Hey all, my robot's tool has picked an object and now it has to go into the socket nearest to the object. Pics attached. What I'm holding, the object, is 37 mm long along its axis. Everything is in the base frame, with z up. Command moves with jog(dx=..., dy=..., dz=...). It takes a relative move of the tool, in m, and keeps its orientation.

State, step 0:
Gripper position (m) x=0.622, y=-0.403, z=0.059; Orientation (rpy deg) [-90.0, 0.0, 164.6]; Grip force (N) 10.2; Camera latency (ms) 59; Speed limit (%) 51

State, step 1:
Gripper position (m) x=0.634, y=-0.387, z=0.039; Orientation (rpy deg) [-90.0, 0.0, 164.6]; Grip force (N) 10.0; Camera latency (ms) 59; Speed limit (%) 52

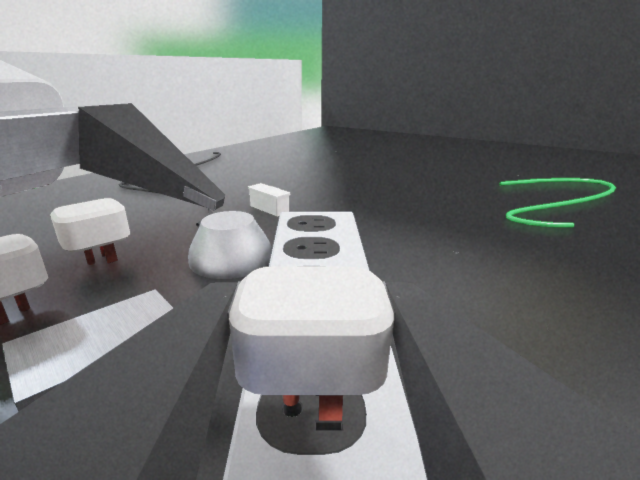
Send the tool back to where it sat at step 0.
jog(dx=-0.012, dy=-0.016, dz=0.020)
